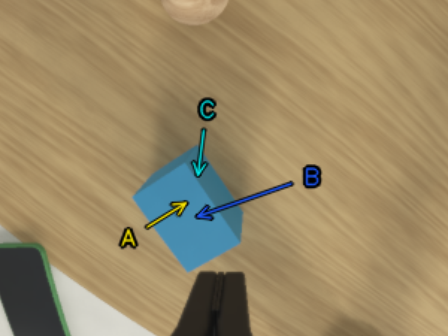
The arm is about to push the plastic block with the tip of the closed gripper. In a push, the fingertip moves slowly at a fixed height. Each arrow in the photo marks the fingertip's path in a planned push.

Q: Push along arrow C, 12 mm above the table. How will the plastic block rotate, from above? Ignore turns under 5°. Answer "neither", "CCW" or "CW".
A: CCW
